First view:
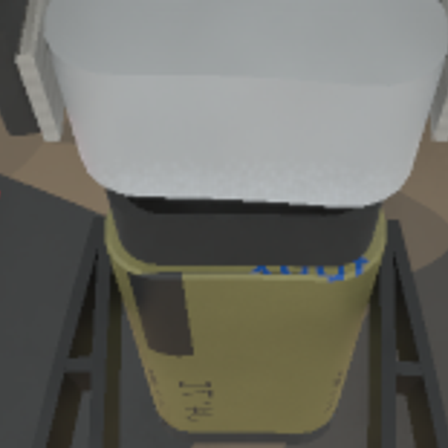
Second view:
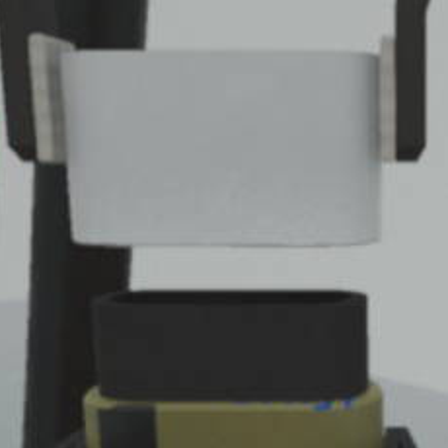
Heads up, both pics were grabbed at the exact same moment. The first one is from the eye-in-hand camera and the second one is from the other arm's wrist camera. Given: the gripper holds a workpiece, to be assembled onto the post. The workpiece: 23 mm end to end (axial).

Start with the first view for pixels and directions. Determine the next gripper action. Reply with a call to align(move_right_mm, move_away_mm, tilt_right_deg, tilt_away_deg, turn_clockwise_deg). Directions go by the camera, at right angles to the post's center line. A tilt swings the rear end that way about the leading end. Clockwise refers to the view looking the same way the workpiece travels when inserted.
align(-0.1, 0.1, 0, 0, -3)

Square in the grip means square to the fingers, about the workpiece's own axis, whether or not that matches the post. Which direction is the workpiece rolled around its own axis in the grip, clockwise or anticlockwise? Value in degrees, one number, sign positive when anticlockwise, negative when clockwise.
-4

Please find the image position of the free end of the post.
(245, 172)

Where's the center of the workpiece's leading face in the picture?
(246, 139)

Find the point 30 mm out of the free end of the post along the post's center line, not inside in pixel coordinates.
(245, 12)

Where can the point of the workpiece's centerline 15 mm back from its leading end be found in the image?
(246, 60)

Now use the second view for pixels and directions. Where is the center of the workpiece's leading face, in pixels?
(230, 239)

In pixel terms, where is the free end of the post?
(231, 297)

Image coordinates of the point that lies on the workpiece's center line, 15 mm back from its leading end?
(225, 120)

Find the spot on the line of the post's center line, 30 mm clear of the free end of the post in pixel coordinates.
(221, 58)

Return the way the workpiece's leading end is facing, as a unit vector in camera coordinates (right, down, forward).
[0.00, 0.98, 0.22]

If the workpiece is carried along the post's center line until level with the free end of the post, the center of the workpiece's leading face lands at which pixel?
(232, 297)

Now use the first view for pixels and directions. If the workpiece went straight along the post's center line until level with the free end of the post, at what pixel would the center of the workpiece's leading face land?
(246, 173)

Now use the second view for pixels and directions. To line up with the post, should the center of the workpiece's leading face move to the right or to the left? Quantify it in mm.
left, 0.1 mm

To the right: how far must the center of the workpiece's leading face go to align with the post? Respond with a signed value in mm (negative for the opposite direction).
-0.1
